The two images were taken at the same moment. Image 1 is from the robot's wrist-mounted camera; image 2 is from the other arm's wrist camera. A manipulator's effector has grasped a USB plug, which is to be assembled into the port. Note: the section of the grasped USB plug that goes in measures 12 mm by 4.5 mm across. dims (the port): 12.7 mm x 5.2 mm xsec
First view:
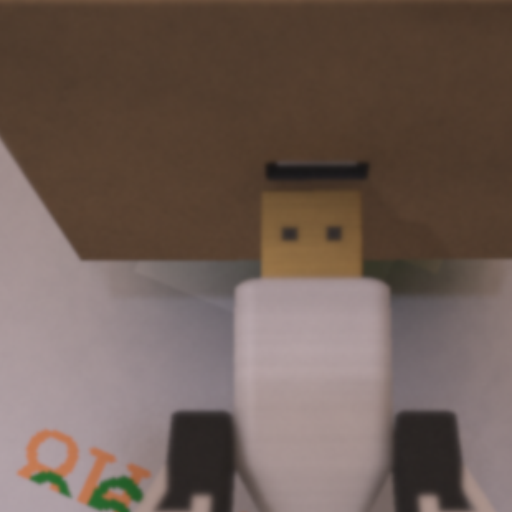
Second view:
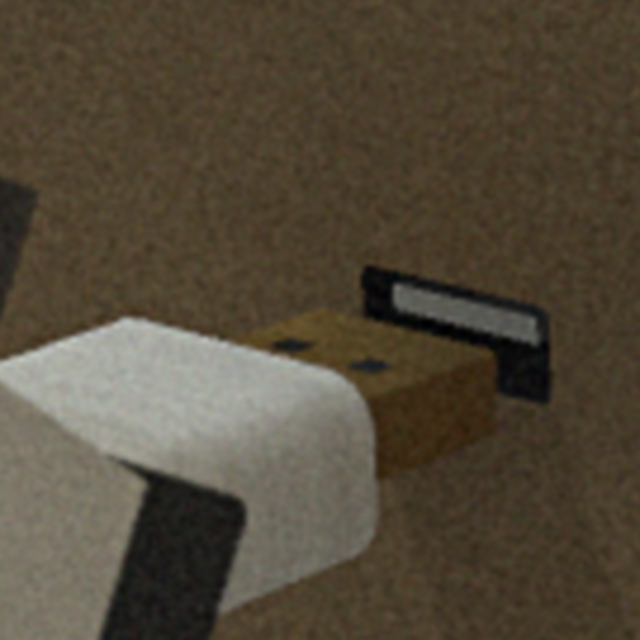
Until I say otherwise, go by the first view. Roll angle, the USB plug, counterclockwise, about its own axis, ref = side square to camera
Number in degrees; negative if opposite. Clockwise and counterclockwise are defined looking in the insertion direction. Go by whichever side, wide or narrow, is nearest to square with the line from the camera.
-1

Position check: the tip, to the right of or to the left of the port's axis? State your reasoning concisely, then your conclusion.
Tip at (311, 196), port at (317, 171)
Gap along the axis ≈ 2.7 mm
Pushed straight in, it lands at (311, 176)
Its miss has a component of 6.0 px left
Scale that way ≈ 8.12 px/mm
Offset = 6.0 / 8.12 = 0.7 mm
=> Left

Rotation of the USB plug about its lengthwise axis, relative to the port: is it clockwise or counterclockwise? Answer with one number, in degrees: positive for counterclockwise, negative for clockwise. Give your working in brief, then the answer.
Across its tip, its midline runs from (262, 197) to (360, 196)
Matched to the port, that would run from (262, 197) to (360, 196)
So it's rolled about 0°
=> 0

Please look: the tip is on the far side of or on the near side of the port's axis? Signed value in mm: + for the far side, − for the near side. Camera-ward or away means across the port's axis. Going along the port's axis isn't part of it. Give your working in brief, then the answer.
The first view: tip at (311, 196), port at (317, 171)
The second view: tip at (408, 369), port at (454, 334)
Let g be the gap along the axis, d the offset away from the first view's camera, and s the offset to the right in the first view
s ≈ -0.7 mm
In the first view it looks 3.0 mm out along the axis: 0.91 g + 0.42 d = 3.0
In the second view it looks 0.9 mm across the axis (down is positive): 0.91 d + 0.43 s = 0.9
Solving: g = 2.7 mm, d = 1.3 mm
=> 1.3

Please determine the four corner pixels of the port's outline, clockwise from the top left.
(264, 162), (370, 161), (367, 180), (265, 180)

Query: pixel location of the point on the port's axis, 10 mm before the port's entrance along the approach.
(317, 248)

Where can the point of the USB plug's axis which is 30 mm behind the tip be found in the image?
(313, 437)

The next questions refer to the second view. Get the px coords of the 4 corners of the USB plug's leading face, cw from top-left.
(320, 305), (498, 350), (500, 436), (323, 388)

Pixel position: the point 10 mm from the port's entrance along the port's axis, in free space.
(320, 384)

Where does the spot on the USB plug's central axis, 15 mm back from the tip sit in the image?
(200, 449)

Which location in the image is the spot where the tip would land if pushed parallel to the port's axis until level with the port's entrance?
(444, 356)
